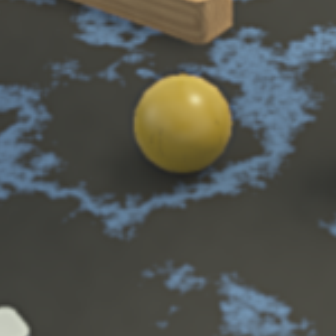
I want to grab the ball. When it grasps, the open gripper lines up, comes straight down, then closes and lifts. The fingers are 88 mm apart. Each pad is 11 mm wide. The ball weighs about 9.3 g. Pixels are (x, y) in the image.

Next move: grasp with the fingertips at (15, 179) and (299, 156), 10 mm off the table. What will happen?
A finger catches its edge, and pushes it aside.
